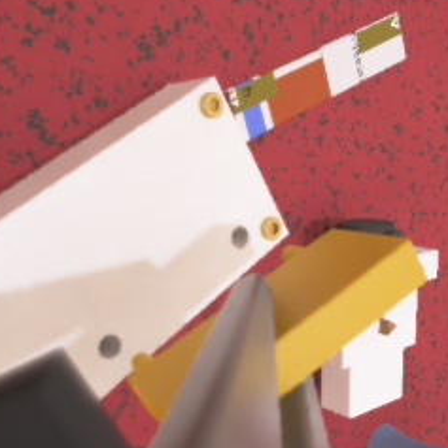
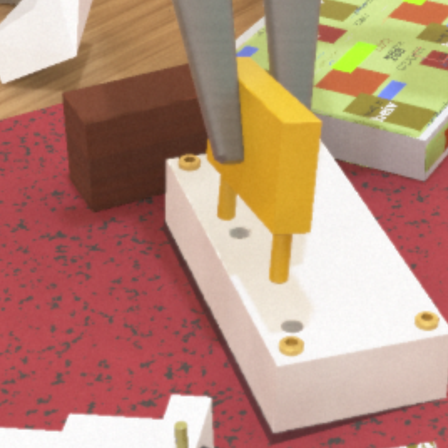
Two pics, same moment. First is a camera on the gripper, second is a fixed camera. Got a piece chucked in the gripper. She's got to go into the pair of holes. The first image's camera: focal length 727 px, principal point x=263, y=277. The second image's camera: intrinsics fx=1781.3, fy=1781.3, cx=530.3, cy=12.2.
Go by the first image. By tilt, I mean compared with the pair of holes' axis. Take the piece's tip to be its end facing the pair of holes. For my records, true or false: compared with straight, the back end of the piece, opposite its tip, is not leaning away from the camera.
True

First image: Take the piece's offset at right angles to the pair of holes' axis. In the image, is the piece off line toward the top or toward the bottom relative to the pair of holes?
Toward the bottom

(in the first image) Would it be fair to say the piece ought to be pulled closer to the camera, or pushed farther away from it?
pulled

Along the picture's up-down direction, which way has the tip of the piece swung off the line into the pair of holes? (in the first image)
Upward

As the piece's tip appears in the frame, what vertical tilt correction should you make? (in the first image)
Tip tilted down
